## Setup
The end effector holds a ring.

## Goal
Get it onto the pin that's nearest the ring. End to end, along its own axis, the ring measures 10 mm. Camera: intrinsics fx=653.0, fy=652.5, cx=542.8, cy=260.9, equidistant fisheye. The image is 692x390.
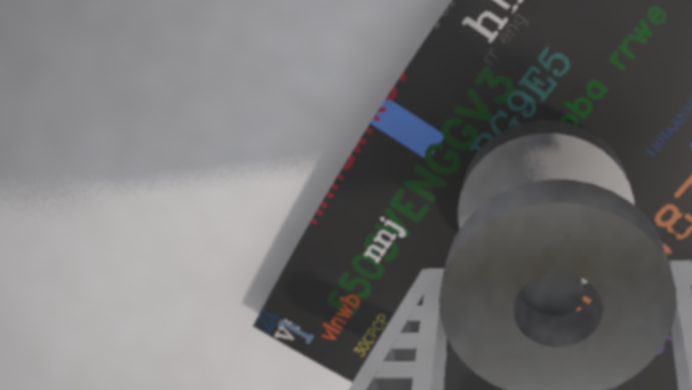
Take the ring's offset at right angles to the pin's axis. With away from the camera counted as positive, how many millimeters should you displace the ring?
3.5 mm
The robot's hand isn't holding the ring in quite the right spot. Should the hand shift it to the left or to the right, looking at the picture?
It should shift it to the left.
